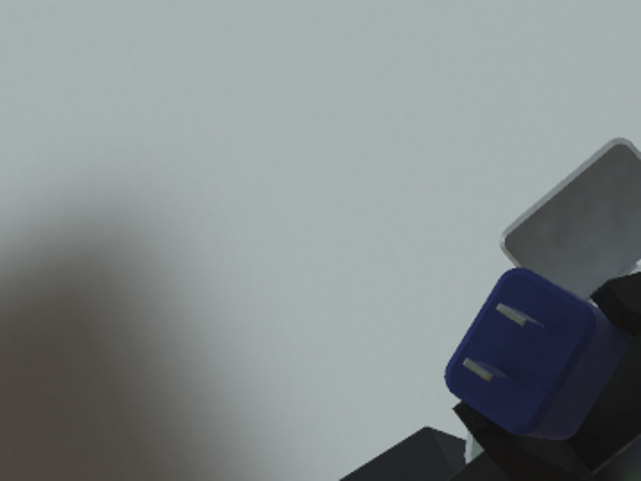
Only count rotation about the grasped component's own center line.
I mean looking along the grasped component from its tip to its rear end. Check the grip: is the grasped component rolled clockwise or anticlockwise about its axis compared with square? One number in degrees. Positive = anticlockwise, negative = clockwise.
+19
